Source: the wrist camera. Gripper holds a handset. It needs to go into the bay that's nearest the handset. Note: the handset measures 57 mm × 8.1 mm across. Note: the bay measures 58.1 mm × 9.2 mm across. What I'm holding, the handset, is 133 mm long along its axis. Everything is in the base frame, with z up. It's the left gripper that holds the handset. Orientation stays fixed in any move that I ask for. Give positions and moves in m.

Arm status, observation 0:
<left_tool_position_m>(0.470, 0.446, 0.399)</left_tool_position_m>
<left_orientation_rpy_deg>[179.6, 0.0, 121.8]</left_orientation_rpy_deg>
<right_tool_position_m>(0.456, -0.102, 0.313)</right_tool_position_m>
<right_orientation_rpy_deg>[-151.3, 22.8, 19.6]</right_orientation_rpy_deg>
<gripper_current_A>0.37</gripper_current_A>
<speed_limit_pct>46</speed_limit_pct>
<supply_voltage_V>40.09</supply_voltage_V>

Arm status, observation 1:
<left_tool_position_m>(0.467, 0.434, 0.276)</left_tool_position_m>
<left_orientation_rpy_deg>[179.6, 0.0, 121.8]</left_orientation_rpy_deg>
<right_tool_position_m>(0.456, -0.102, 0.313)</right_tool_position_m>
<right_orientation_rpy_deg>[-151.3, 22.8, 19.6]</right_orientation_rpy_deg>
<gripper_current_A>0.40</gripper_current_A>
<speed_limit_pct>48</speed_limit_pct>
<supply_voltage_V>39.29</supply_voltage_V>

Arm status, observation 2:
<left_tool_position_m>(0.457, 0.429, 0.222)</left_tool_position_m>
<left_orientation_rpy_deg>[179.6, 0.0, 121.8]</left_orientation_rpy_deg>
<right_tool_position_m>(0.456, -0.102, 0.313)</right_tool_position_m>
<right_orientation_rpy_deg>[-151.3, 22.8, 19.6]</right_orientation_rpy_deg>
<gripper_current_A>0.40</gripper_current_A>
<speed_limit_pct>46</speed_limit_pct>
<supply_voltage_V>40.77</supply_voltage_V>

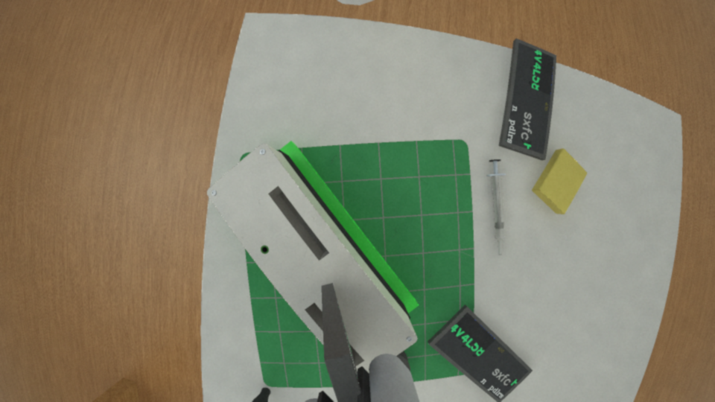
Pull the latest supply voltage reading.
40.77 V
